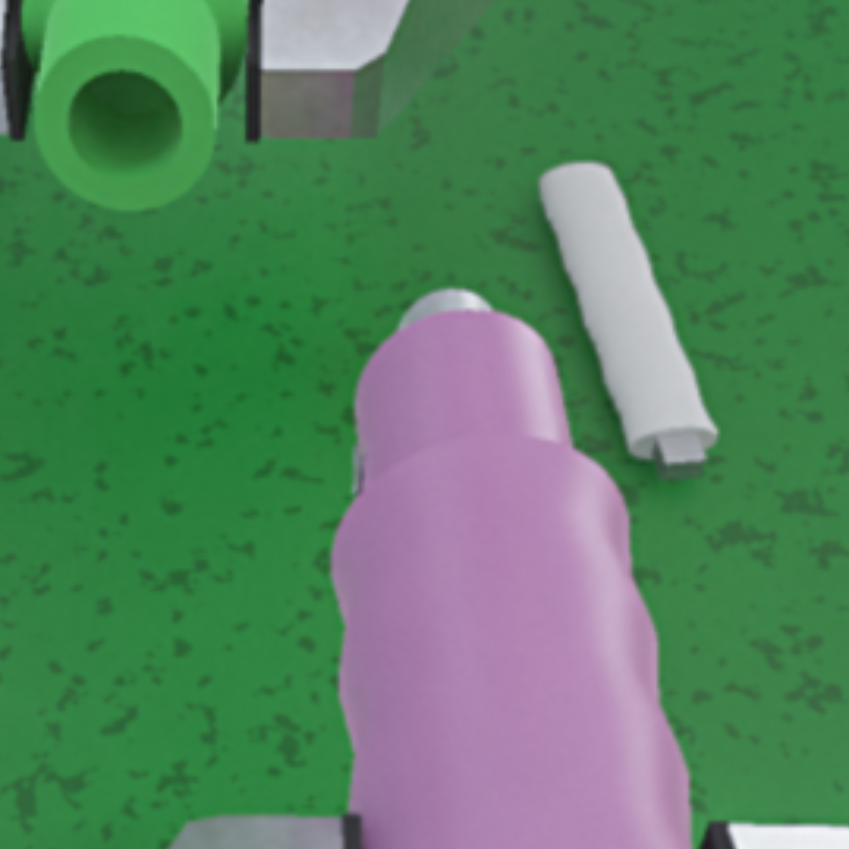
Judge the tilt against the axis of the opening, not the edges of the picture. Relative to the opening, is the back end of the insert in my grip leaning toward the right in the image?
Yes

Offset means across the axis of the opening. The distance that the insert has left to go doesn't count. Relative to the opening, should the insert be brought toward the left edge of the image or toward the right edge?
It should be brought toward the left edge.

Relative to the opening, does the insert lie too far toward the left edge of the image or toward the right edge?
It lies too far toward the right edge.

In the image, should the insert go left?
Yes

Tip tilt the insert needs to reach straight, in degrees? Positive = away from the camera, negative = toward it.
-3.9°

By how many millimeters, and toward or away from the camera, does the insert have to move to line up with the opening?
12.6 mm toward the camera.

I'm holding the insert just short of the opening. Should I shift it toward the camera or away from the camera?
I should shift it toward the camera.
